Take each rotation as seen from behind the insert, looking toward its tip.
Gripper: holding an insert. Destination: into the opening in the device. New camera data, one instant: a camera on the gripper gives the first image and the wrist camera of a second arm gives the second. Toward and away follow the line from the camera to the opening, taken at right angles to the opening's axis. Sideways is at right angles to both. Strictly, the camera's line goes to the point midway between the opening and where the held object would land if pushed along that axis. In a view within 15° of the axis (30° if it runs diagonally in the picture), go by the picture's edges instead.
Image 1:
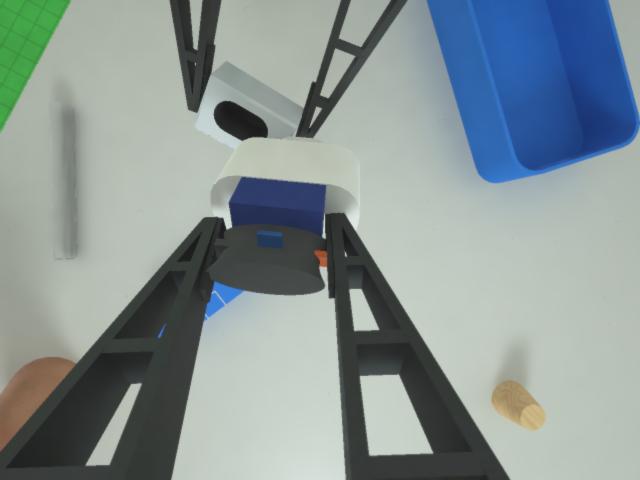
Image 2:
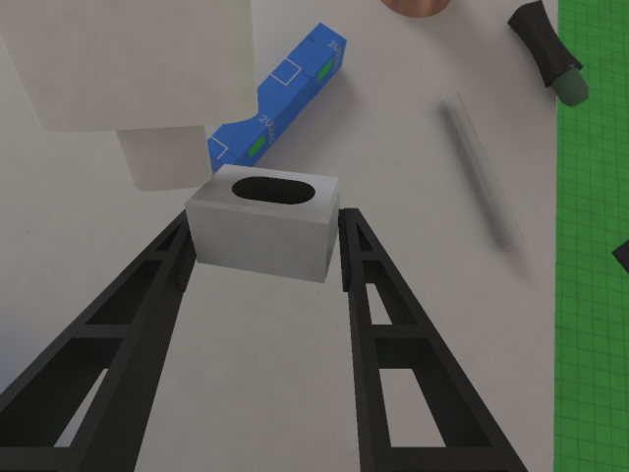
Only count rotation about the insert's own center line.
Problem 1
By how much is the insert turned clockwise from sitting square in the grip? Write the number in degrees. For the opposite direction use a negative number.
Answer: +4.3
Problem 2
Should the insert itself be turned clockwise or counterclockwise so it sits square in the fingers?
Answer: Counterclockwise
